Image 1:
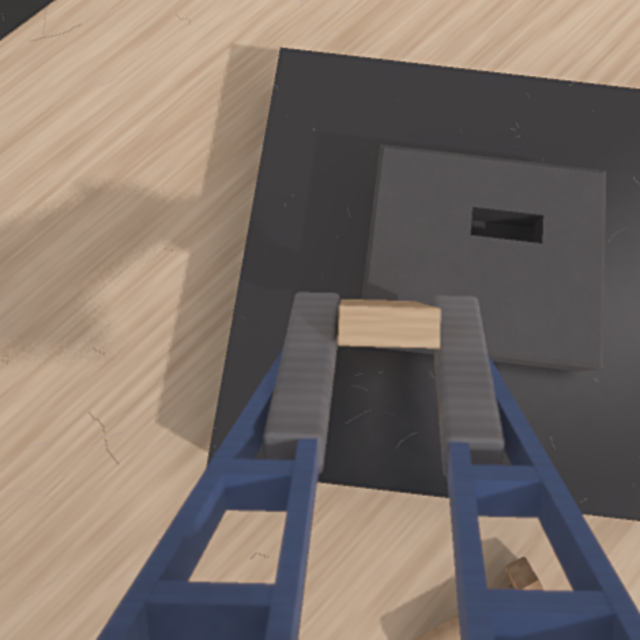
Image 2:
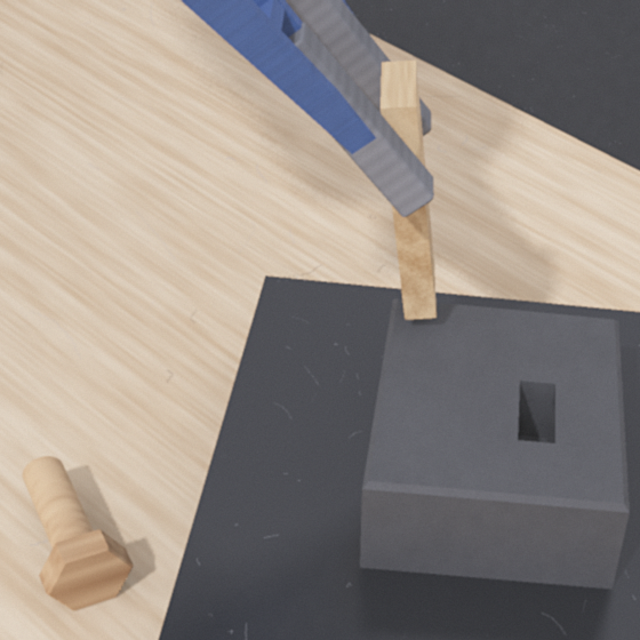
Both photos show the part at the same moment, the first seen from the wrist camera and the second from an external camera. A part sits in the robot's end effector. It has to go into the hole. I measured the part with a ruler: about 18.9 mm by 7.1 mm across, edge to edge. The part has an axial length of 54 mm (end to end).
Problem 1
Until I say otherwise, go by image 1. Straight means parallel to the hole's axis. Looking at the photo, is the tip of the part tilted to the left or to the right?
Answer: To the left.

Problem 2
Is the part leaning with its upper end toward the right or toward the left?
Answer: Its upper end is leaning toward the right.

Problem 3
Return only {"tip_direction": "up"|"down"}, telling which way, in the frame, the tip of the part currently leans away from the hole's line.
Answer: {"tip_direction": "up"}

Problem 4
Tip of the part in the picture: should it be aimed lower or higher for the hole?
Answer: lower

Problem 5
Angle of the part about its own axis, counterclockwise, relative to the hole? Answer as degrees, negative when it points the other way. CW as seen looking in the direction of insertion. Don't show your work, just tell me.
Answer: 5.0

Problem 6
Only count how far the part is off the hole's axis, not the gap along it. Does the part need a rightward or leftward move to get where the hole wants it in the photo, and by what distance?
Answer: Rightward, 35.6 mm

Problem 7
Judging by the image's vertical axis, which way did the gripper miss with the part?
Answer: Down
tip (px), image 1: [377, 314]
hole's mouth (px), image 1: [507, 225]
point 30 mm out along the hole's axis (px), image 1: [530, 198]
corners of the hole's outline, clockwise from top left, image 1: [472, 206], [543, 215], [542, 243], [470, 235]
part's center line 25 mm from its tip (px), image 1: [382, 319]
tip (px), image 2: [420, 293]
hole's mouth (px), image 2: [537, 411]
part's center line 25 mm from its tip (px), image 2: [410, 202]
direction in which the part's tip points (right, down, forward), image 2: [0.03, 0.72, 0.70]
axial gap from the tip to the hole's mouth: 4.7 mm
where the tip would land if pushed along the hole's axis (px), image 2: [419, 309]
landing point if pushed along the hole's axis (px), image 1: [377, 316]

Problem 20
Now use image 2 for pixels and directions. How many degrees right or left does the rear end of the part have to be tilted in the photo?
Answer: 7.4° right.
